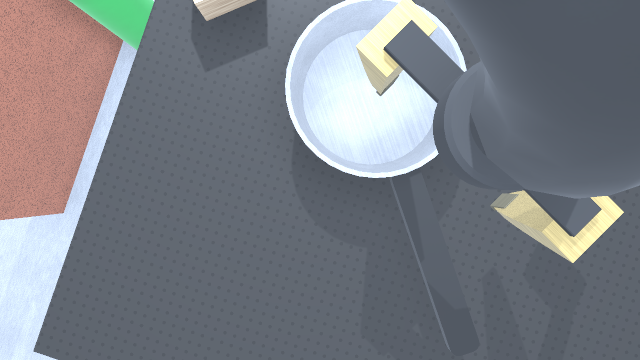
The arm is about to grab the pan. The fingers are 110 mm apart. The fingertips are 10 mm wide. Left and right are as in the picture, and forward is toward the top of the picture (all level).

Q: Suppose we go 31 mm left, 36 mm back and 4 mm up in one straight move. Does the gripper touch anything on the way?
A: No.
